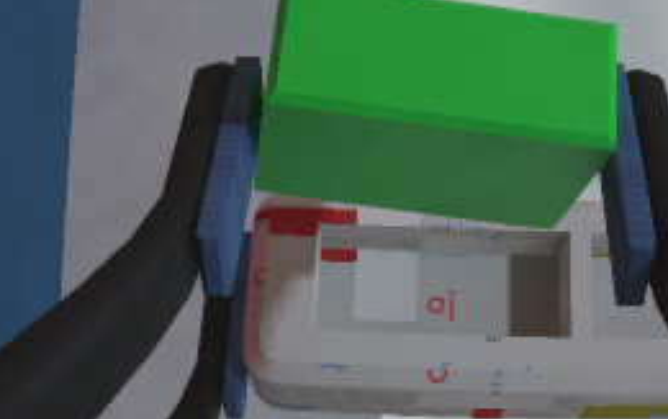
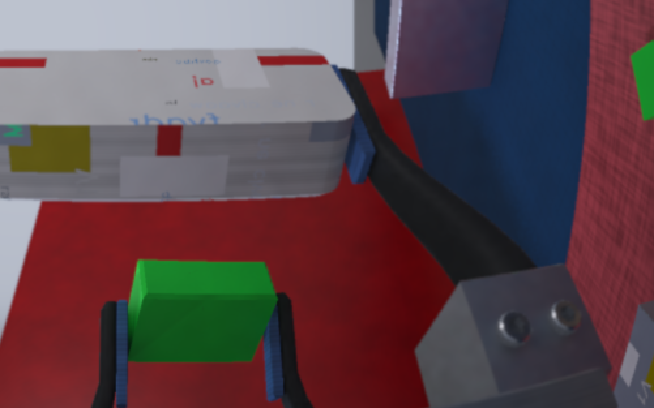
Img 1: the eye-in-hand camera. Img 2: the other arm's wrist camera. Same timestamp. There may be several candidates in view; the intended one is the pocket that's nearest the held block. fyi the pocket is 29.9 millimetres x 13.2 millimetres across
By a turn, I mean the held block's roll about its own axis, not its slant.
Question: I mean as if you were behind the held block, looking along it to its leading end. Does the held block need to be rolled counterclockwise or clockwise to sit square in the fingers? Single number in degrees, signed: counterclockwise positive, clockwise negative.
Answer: 3
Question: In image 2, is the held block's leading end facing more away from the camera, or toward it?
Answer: Toward
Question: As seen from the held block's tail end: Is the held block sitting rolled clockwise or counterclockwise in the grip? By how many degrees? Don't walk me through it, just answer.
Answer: 3 deg clockwise
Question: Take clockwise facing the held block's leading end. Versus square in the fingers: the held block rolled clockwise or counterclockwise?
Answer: Counterclockwise
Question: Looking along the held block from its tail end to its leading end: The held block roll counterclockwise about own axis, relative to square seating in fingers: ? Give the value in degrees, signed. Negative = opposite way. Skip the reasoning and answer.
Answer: -3
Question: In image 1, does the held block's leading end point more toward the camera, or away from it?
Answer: Away
